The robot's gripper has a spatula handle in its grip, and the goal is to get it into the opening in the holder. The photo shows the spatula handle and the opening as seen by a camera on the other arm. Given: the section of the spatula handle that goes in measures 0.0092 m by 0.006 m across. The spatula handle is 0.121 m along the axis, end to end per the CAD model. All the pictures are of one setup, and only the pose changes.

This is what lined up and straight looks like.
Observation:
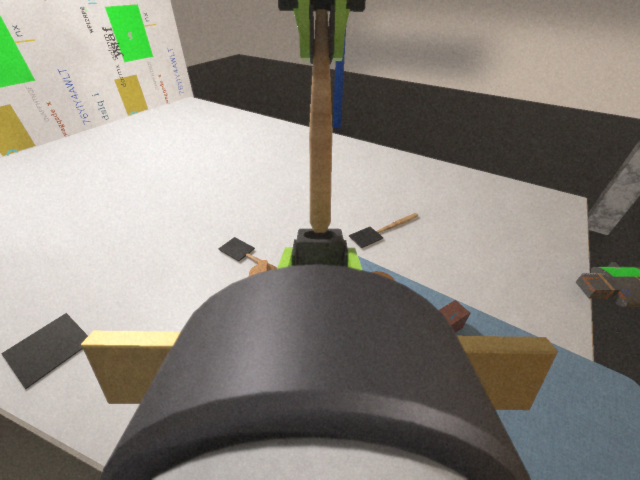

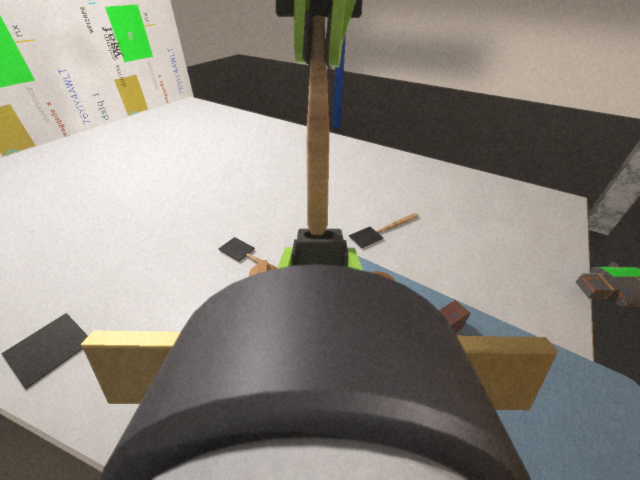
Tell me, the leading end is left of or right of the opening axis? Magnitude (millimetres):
left, 1.2 mm
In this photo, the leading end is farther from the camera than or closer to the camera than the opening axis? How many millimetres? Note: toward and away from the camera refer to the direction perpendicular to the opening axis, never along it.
farther, 1.2 mm
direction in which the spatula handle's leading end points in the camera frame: [-0.01, 0.94, 0.35]

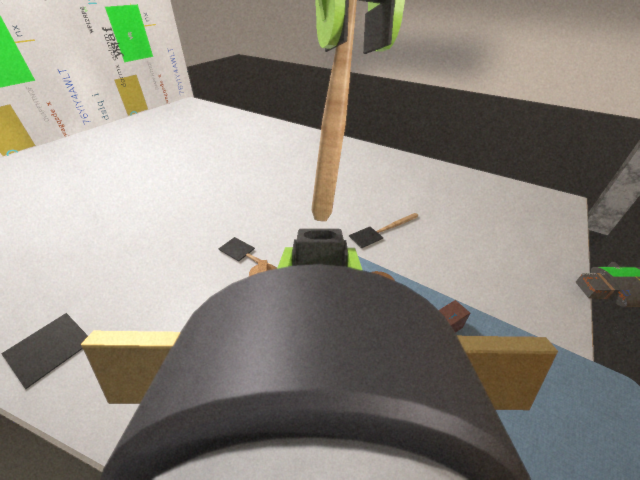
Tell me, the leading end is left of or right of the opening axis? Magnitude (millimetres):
right, 0.1 mm
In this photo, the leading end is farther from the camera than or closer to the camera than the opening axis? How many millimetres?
farther, 1.8 mm
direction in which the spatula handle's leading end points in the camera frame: [-0.13, 0.93, 0.35]

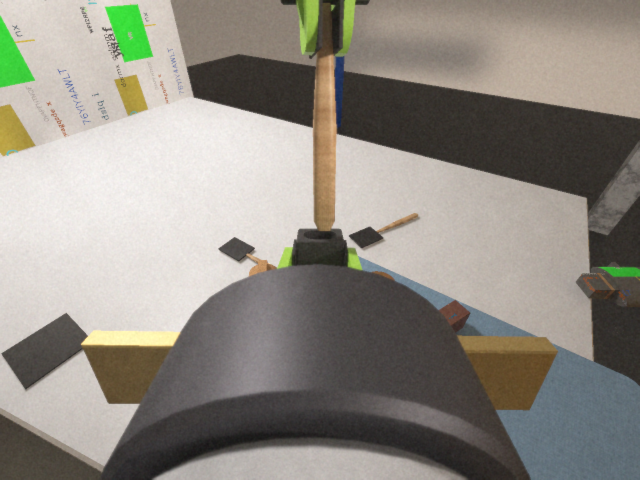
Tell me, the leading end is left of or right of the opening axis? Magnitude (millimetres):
right, 1.8 mm
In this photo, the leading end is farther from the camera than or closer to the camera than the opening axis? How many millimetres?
closer, 1.9 mm
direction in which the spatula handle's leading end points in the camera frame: [0.00, 0.94, 0.35]

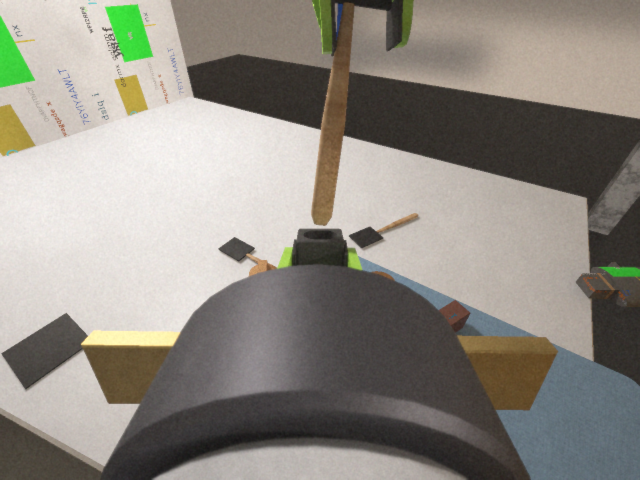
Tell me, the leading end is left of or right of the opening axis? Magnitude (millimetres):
0.0 mm
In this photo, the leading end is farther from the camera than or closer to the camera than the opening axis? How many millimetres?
closer, 1.6 mm
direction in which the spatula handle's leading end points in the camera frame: [-0.12, 0.95, 0.29]

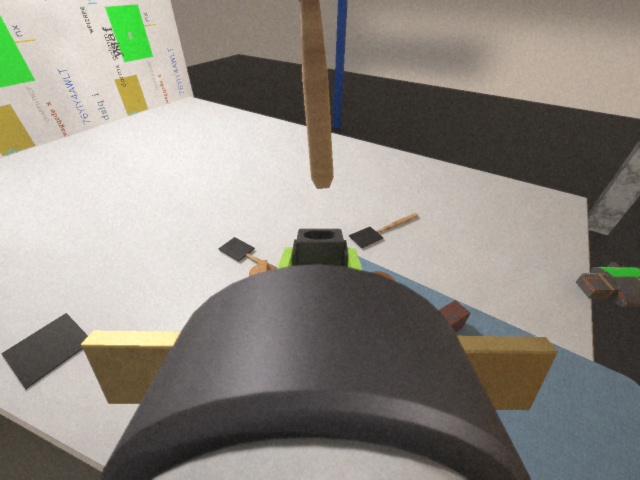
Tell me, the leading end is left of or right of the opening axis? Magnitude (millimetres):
right, 1.1 mm
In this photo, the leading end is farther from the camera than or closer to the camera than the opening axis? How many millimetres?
closer, 4.1 mm
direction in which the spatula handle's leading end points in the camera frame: [0.07, 0.93, 0.35]

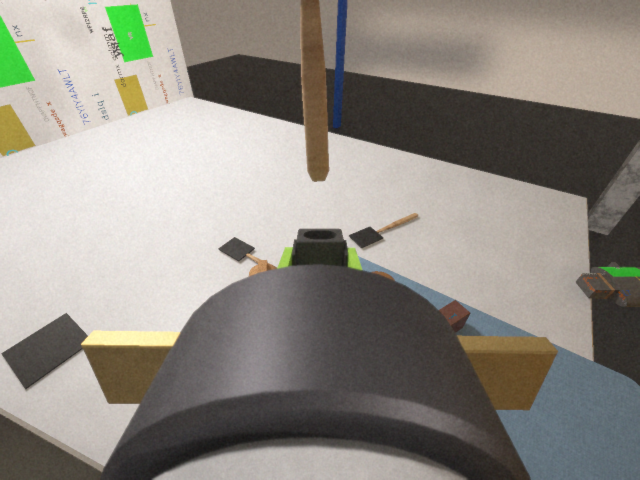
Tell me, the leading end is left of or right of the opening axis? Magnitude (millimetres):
left, 0.7 mm
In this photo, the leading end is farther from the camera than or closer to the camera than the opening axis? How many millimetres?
farther, 1.5 mm
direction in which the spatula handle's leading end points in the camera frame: [0.05, 0.93, 0.38]

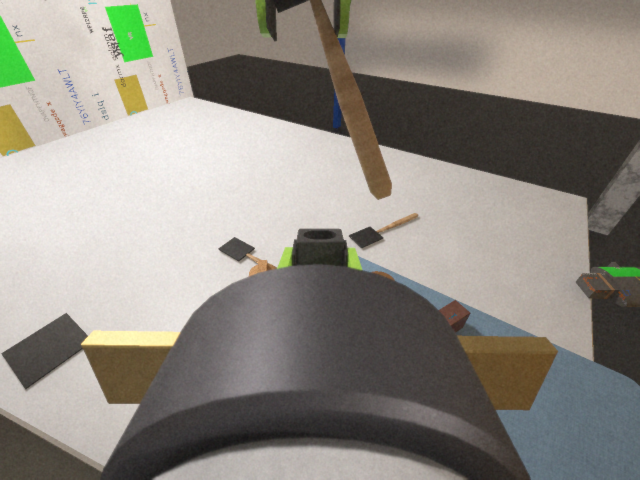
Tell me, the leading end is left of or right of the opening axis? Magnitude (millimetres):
right, 26.2 mm
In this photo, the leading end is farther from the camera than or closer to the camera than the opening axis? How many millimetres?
closer, 4.5 mm
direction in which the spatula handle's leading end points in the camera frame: [0.34, 0.94, 0.06]
